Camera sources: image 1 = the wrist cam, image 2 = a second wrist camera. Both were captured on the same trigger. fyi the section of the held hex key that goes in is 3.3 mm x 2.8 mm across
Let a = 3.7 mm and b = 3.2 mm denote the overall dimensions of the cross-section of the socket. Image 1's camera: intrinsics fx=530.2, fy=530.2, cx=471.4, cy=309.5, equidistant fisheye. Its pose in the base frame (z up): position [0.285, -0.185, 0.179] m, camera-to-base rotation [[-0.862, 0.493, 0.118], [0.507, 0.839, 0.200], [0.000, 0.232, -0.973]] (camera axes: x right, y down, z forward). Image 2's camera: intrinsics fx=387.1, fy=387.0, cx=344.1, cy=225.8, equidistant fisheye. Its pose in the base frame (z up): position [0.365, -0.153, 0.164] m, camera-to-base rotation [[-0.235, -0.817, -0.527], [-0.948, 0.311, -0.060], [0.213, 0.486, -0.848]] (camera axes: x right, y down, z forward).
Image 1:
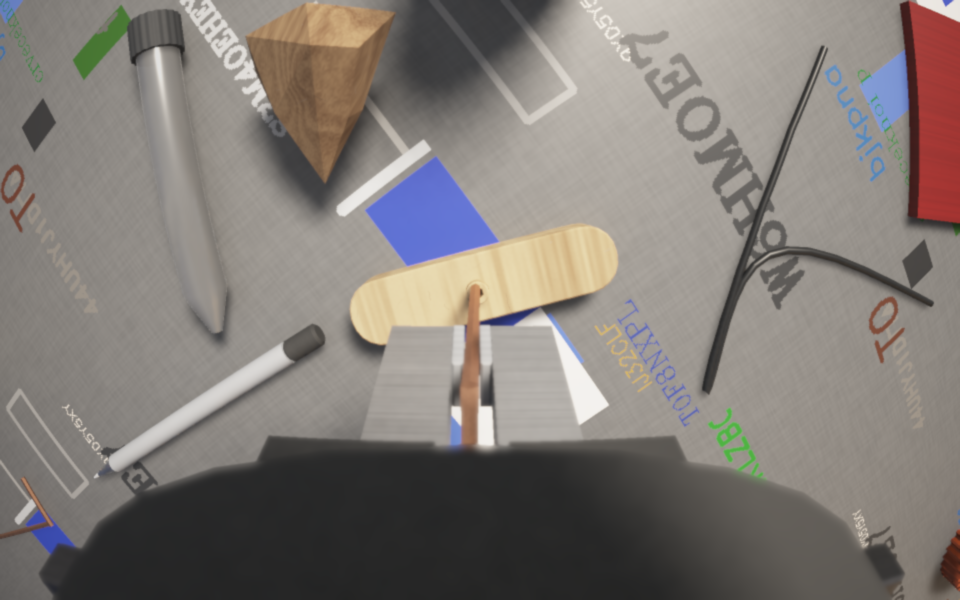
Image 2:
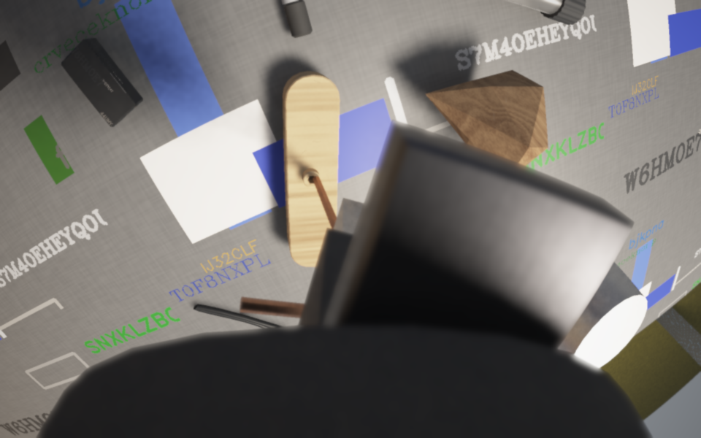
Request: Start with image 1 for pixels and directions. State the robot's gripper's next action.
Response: Twist the held hex key 15° counterclockwise, as seen from its back end. Move the held hex key 0.7 mm right and 1.7 mm down in the image. Then slide it straight in.
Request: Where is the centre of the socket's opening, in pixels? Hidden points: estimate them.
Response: (477, 293)
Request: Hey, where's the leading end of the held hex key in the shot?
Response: (475, 288)
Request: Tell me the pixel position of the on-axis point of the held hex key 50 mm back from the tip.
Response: (473, 333)
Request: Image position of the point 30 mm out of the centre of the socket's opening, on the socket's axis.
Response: (478, 317)
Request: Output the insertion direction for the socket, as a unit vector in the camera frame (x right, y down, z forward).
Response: [0.00, -0.23, 0.97]
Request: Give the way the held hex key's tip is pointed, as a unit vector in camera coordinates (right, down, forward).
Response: [0.02, -0.24, 0.97]
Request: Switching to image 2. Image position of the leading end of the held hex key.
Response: (316, 179)
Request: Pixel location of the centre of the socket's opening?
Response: (311, 179)
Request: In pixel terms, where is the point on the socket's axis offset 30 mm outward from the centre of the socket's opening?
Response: (324, 213)
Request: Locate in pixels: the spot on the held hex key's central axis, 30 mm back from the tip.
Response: (329, 211)
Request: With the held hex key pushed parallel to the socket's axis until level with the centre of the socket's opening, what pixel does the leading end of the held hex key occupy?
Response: (316, 179)
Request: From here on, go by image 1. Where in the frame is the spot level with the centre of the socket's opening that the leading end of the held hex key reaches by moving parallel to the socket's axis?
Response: (475, 288)
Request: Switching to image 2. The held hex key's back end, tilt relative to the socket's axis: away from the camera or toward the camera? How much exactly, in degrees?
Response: Toward, 1°
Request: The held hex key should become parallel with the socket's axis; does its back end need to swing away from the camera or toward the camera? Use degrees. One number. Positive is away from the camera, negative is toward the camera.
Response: +1
